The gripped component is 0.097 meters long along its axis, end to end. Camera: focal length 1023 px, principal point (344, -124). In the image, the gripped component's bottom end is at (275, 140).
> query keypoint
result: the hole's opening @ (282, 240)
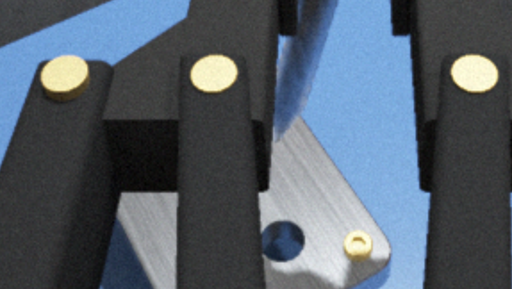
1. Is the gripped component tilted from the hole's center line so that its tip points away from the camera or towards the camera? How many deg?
Towards, 8.0°
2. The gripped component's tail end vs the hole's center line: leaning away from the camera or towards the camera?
Away
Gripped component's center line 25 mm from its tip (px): (311, 19)
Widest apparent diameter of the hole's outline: 46 px
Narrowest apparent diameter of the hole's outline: 42 px
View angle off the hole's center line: 28.9°
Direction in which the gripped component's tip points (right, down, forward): [-0.24, 0.82, 0.52]
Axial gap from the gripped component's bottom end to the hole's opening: 30 mm
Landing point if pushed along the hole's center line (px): (282, 239)
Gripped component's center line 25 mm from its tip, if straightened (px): (268, 36)
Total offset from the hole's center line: 0 mm
